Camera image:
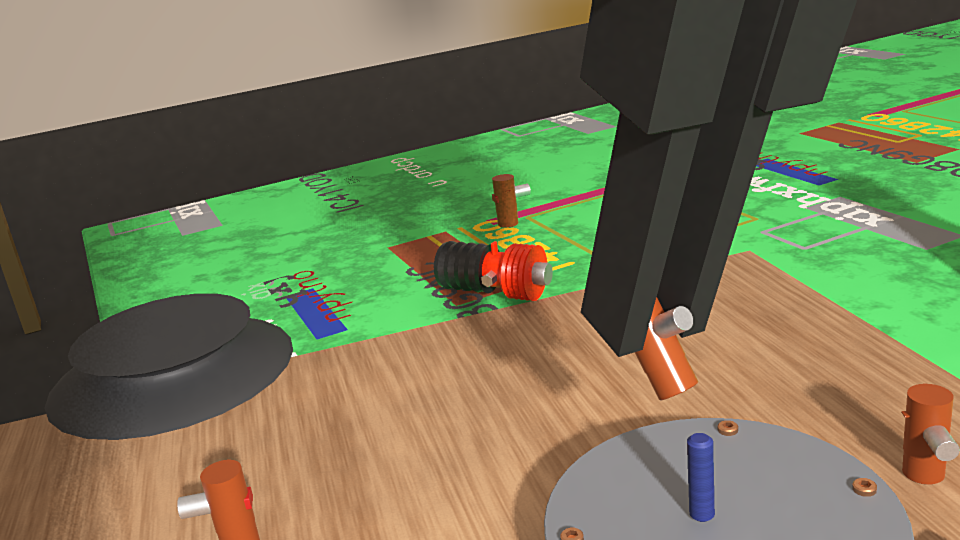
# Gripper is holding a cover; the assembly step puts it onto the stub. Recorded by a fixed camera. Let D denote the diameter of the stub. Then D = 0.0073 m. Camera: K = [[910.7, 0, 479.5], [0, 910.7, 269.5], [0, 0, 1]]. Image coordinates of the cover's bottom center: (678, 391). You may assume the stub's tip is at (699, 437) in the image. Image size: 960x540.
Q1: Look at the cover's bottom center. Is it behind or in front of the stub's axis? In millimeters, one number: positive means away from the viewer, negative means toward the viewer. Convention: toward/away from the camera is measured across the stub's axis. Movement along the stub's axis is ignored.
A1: 15.2
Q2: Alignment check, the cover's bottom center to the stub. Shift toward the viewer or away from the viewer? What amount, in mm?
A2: Toward, 15.2 mm
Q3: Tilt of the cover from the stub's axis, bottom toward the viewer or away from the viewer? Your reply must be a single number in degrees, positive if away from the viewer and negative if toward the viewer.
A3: -24
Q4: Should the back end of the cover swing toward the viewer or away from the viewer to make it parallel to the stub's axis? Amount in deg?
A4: Toward, 24°
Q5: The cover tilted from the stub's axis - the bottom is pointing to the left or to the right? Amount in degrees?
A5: Right, 24°
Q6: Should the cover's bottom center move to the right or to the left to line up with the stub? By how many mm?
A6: Right, 5.5 mm
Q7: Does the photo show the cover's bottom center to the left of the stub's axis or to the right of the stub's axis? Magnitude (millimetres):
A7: Left, 5.5 mm
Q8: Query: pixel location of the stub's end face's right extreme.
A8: (709, 437)
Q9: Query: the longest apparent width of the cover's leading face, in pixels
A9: 43 px
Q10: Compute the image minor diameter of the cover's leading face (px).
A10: 5 px
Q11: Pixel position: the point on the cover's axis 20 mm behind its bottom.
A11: (648, 330)
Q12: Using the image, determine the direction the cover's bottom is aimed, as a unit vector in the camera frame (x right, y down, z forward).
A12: [0.43, 0.90, -0.10]
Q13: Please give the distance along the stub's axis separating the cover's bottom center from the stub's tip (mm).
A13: 6.0 mm
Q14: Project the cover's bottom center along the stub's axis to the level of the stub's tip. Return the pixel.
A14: (679, 408)
